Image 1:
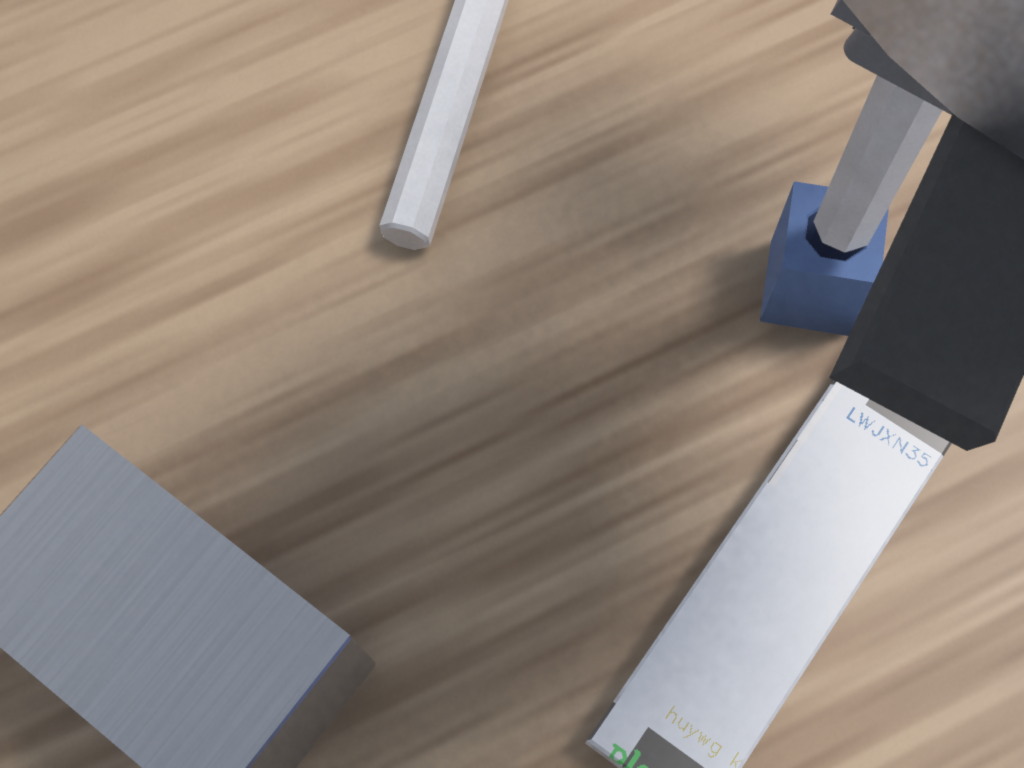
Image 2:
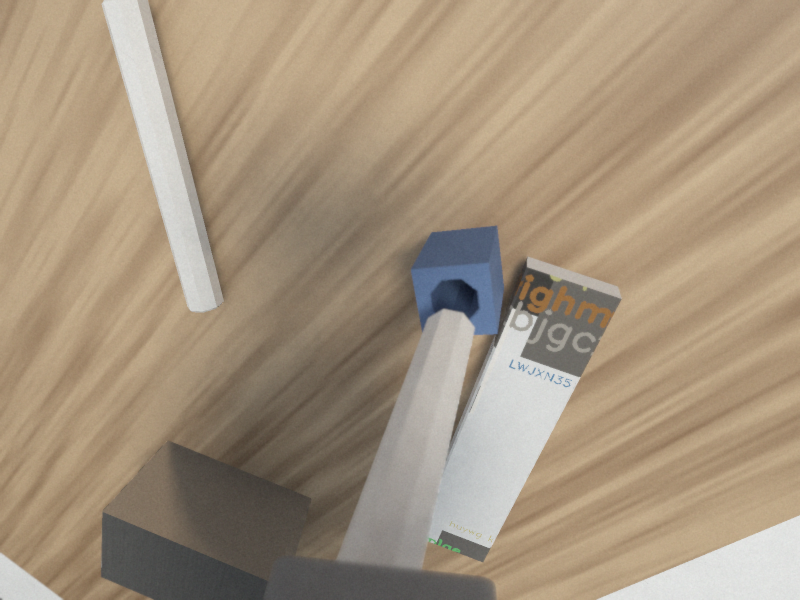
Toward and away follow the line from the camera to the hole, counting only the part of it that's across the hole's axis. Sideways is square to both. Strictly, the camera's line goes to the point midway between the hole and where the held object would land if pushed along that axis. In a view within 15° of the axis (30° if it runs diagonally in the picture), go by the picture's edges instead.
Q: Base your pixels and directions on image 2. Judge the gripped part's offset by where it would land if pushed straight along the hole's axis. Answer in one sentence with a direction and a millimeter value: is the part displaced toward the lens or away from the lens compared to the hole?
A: It is displaced 2 mm away from the lens.

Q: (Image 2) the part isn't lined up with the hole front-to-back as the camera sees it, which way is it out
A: back, away from the camera

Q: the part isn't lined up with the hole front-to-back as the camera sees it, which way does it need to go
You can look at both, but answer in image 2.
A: forward, toward the camera

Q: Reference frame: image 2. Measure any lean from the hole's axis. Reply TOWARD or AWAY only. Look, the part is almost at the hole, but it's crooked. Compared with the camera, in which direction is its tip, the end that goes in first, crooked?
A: TOWARD

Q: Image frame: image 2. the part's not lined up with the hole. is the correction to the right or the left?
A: to the left

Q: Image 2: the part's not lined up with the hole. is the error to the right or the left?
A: to the right
